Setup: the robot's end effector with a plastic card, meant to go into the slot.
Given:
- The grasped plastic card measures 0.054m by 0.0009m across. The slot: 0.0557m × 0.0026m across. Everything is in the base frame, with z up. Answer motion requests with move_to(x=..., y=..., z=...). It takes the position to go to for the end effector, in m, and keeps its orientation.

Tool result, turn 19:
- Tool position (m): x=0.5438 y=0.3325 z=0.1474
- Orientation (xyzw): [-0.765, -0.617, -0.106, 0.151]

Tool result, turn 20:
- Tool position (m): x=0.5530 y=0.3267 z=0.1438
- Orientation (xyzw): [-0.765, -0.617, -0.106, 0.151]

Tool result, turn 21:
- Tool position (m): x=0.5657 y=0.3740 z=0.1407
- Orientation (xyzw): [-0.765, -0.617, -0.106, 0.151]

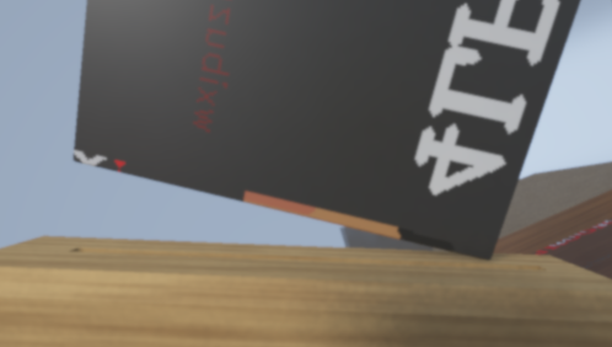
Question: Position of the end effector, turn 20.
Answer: x=0.5530 y=0.3267 z=0.1438
